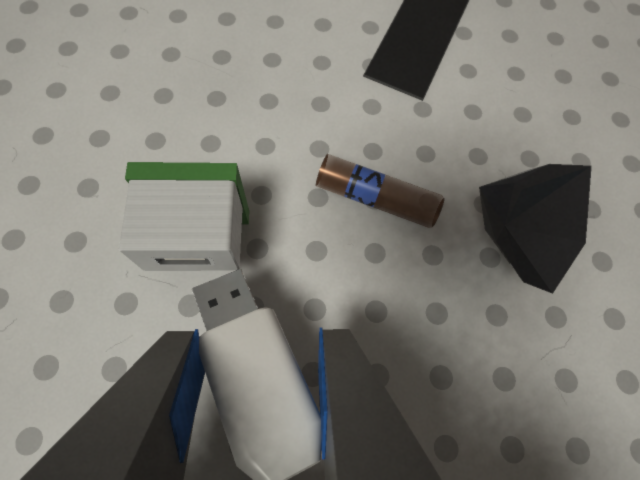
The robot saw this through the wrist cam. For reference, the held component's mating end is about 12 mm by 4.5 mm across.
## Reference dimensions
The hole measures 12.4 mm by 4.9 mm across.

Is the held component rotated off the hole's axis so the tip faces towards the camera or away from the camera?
Away

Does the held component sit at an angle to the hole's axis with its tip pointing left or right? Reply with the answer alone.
Left

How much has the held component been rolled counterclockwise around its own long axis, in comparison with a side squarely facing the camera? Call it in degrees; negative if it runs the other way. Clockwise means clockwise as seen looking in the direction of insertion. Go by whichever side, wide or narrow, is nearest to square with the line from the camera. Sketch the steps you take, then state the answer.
Across its tip, its midline runs from [193, 292] to [242, 272]
Square to the camera, that would run from [193, 291] to [242, 272]
So it's rolled about 2° counterclockwise
Answer: 2
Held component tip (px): [218, 281]
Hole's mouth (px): [183, 261]
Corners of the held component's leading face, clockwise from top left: [191, 287], [240, 267], [243, 276], [195, 295]
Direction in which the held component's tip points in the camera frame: [-0.43, -0.77, 0.47]
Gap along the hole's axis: 5.1 mm
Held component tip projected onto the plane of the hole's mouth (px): [219, 261]
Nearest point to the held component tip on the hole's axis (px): [181, 282]
